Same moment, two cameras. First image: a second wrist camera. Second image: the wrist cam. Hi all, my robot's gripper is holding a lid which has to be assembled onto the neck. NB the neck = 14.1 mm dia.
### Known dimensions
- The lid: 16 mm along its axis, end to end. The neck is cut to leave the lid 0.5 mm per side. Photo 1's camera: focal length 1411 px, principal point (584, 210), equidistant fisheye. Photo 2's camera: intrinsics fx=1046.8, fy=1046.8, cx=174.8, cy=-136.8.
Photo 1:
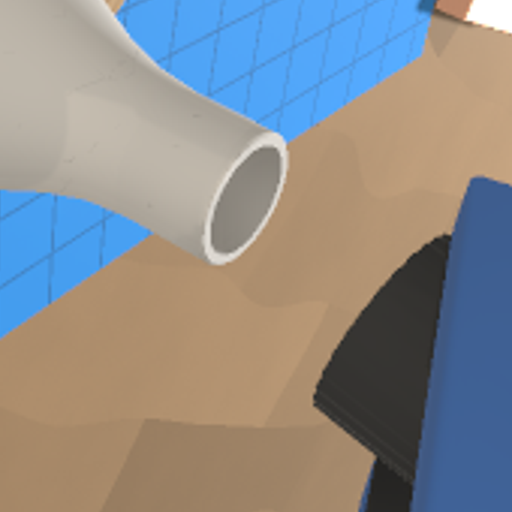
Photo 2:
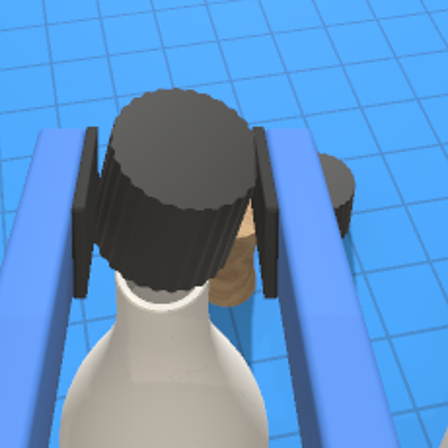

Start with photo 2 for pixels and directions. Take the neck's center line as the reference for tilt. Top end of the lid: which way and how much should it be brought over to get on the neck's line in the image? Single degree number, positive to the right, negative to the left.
-11°

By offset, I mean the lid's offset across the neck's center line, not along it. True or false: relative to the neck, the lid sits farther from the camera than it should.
False

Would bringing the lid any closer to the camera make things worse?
Yes
